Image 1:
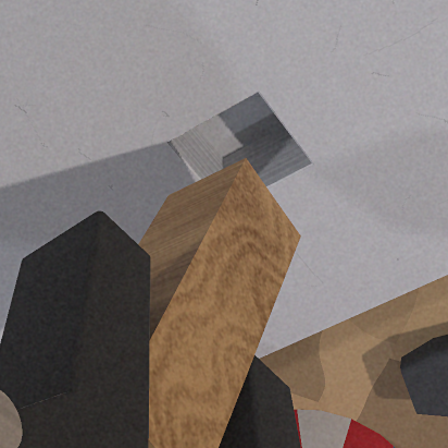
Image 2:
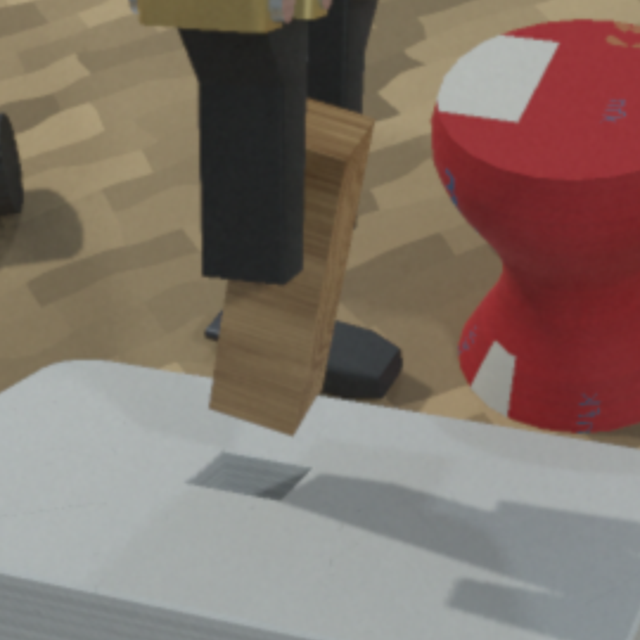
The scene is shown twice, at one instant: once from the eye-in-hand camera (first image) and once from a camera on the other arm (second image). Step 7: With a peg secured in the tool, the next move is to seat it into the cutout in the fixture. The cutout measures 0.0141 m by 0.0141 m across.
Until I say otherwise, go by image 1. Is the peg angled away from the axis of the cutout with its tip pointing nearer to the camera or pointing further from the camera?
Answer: further
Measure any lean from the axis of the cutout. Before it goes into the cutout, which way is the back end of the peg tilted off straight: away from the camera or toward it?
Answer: The back end is tilted 7° toward the camera.
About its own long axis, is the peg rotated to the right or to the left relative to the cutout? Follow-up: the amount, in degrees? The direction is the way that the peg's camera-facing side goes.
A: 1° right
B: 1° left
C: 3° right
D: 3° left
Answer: D
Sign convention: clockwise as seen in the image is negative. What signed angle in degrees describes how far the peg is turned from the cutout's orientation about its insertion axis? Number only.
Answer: 3
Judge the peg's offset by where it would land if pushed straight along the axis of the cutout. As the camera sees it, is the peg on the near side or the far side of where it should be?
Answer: the far side
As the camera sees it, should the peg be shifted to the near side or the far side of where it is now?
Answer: the near side
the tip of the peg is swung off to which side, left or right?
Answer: right
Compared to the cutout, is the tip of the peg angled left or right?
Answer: Right.
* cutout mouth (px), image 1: [241, 153]
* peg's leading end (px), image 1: [233, 215]
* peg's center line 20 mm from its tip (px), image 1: [186, 310]
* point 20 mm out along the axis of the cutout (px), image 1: [248, 251]
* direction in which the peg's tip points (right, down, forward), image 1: [0.34, -0.52, 0.79]
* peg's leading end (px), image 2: [265, 398]
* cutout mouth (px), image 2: [250, 474]
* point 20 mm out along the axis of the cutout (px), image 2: [256, 342]
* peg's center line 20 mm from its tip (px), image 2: [286, 281]
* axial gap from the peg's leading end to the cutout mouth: 11.9 mm
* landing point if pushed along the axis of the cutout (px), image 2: [262, 476]
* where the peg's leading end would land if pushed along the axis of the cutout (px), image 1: [230, 159]
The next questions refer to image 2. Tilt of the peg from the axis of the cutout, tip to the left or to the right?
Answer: left
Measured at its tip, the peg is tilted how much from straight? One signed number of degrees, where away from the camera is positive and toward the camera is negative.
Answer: +18°
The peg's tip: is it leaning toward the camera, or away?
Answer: away
